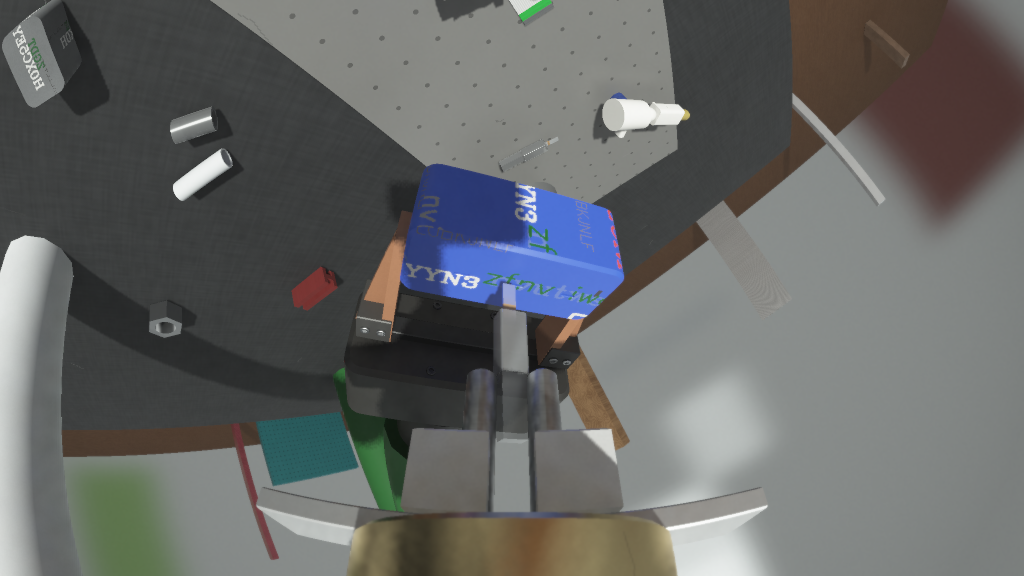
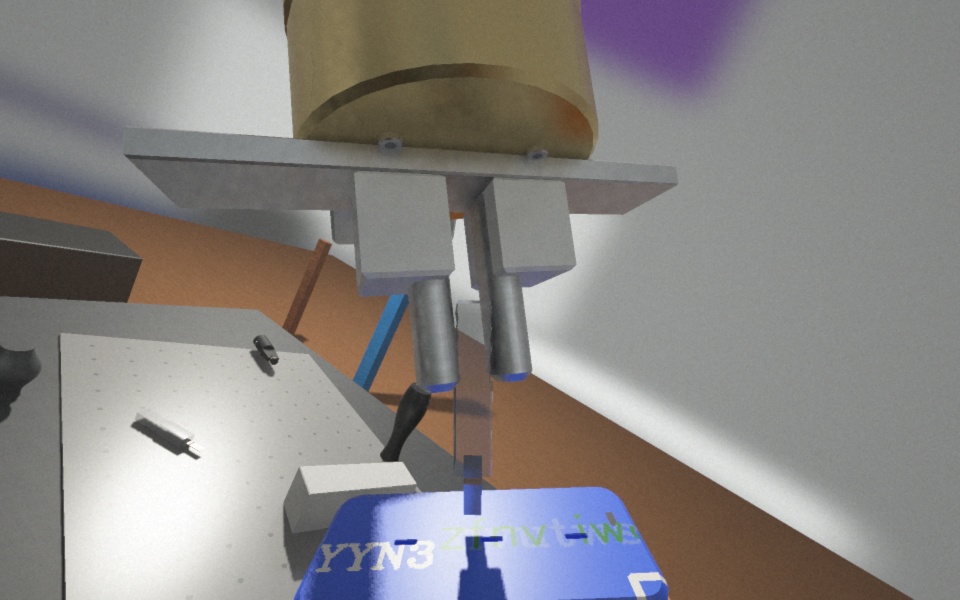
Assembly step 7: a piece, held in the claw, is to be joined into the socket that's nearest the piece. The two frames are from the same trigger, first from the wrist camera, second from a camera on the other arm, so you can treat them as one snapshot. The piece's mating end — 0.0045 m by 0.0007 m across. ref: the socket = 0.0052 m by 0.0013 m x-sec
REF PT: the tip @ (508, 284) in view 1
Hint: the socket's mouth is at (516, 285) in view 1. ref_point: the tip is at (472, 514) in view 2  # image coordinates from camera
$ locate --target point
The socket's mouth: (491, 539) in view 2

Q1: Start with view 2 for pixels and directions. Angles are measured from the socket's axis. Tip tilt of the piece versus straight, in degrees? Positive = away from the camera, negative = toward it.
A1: -2°

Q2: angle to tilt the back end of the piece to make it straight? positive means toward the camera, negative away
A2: +2°

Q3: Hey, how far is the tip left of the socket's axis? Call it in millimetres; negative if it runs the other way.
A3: 4.6

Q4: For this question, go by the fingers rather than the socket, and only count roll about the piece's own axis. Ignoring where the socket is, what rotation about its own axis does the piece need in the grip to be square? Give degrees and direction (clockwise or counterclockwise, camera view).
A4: 21° counterclockwise

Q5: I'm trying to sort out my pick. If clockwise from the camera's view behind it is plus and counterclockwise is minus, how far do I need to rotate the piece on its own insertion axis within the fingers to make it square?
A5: -21°

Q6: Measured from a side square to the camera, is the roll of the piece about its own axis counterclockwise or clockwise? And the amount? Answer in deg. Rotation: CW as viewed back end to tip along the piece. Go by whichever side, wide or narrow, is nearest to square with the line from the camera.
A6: 2 deg clockwise

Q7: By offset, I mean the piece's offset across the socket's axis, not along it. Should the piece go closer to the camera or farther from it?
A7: Closer

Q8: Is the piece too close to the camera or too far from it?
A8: Too far

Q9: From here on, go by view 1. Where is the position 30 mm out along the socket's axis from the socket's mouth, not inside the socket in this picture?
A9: (516, 362)

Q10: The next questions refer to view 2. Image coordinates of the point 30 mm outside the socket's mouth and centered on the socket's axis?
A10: (489, 423)

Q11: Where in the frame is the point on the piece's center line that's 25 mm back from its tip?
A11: (473, 420)

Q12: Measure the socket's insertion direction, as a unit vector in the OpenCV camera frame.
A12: [0.02, 0.98, 0.17]

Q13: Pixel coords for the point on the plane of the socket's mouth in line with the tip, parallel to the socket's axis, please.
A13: (472, 526)

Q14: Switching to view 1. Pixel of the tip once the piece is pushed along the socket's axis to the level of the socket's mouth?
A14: (508, 276)

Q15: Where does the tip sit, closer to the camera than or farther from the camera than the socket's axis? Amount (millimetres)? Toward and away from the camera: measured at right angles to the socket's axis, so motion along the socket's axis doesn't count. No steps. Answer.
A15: 5.7 mm closer
